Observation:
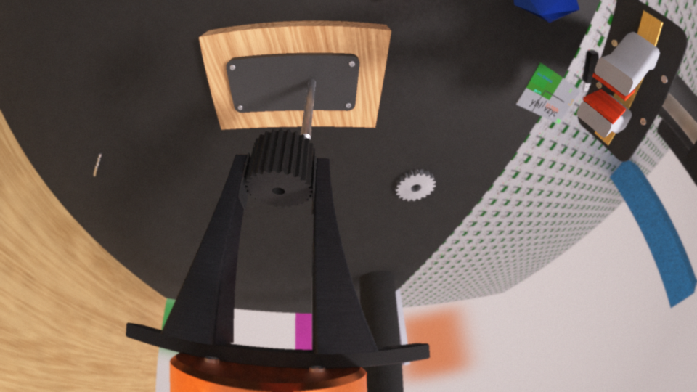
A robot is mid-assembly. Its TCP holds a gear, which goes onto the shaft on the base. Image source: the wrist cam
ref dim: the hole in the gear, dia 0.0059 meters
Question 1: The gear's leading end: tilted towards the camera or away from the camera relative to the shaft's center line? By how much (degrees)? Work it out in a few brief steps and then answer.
If it were straight, the gear would be seen about 42° from end-on
It's seen about 51° from end-on
Its rear end leans 51 - 42 = 9° away from the camera, so its leading end points towards the camera
Answer: 9 degrees towards
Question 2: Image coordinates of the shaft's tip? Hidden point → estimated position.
[305, 139]
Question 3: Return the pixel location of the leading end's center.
[284, 150]
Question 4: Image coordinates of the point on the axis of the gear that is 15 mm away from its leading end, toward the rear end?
[280, 176]
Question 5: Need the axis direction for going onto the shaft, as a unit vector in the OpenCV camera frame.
[-0.06, -0.78, 0.62]
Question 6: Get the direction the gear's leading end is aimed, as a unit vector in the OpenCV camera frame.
[-0.03, -0.87, 0.50]
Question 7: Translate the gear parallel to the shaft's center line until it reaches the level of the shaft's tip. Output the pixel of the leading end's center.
[286, 137]
